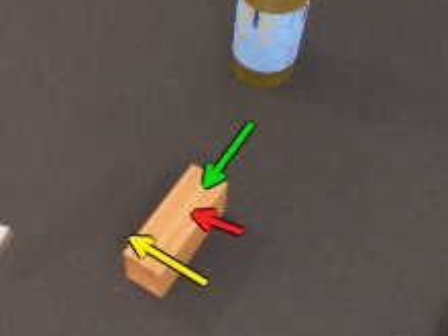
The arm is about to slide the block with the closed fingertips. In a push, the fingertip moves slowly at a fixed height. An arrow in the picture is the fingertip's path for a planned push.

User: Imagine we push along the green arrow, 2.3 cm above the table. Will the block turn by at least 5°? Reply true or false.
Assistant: false
